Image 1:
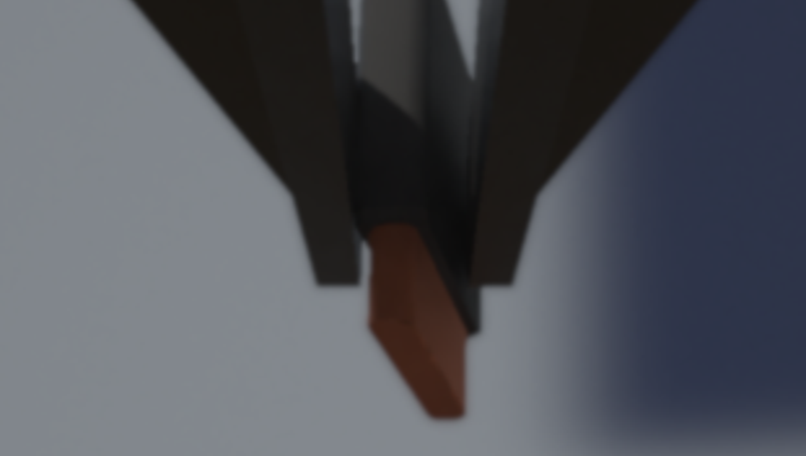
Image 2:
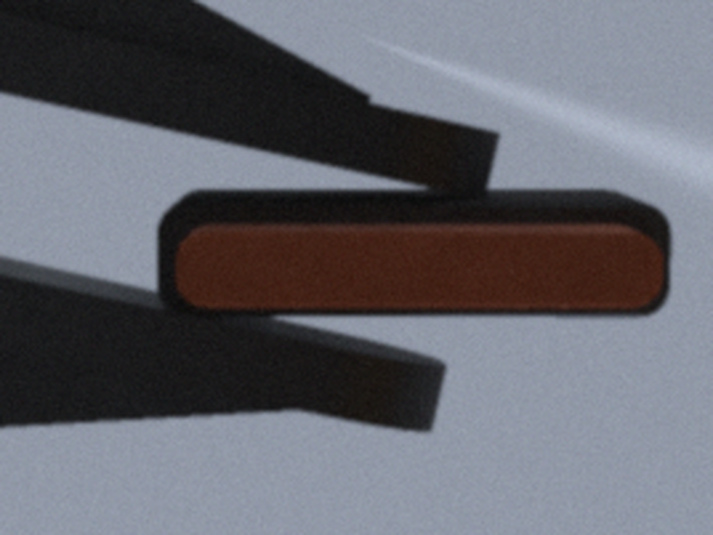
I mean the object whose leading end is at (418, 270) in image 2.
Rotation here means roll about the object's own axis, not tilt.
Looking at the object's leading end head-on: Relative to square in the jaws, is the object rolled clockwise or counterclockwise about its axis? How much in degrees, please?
Counterclockwise, 12.5°
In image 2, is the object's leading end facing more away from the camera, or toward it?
Toward
